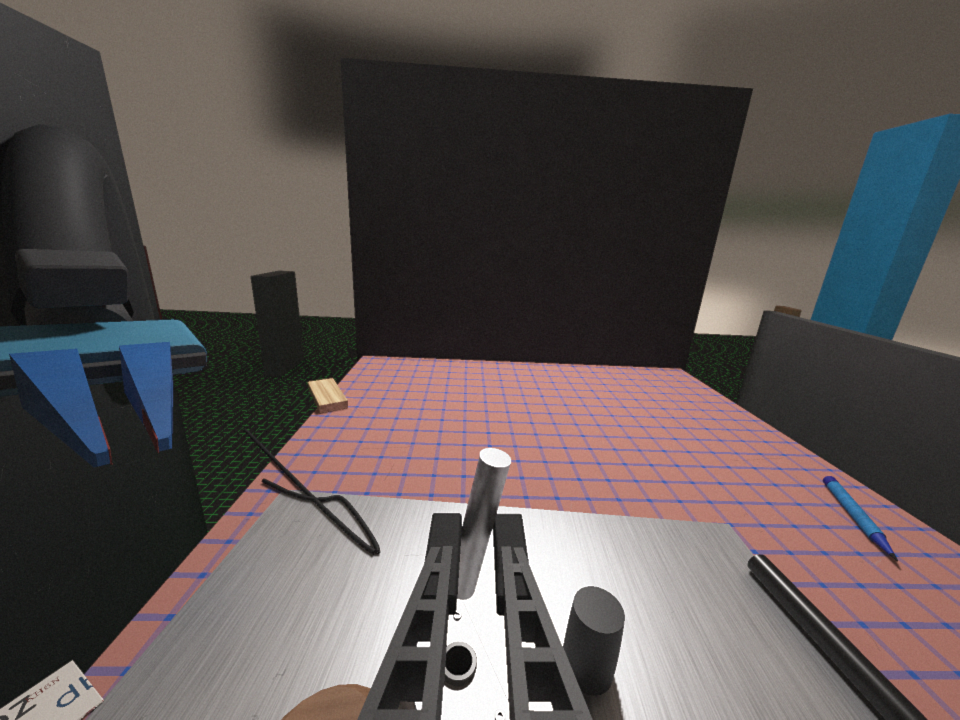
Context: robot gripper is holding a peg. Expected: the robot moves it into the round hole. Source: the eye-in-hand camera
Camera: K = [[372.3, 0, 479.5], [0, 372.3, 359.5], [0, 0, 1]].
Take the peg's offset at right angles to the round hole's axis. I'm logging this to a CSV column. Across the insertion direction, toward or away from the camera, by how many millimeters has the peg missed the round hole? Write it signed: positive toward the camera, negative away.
-0.8
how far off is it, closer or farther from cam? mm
farther, 0.8 mm
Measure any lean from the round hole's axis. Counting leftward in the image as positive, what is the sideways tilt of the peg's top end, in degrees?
-9°
